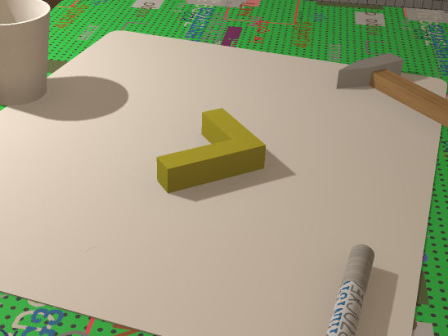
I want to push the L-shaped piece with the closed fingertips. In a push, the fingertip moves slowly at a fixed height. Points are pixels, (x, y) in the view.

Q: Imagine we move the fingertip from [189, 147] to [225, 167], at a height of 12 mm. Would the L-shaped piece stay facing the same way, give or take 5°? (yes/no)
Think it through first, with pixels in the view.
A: In the view, it goes mostly right.
The center of mass is at [217, 151].
The push's line passes below the center of mass.
Pushing right, below the center of mass, turns it counterclockwise.
Answer: no
